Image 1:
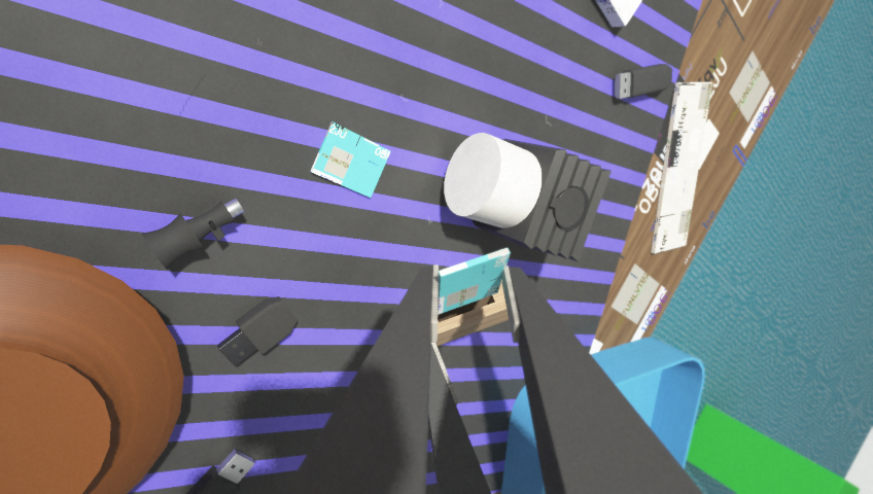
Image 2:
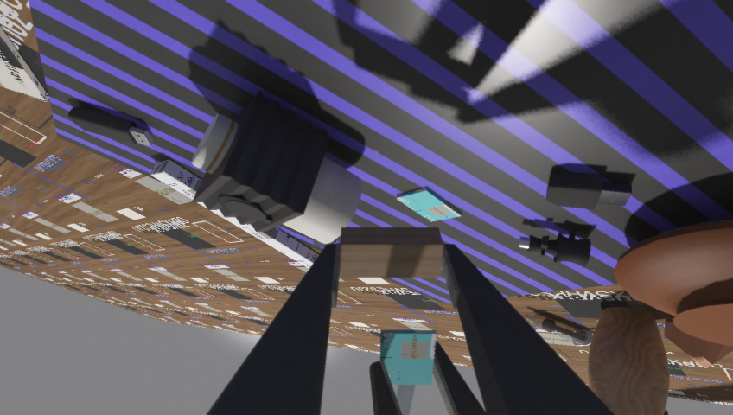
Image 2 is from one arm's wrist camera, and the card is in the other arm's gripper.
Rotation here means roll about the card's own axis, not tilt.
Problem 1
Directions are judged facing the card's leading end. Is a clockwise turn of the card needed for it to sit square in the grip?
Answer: no
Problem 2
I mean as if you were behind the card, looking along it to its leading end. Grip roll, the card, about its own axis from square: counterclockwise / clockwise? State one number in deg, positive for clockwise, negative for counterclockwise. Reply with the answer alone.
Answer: -22
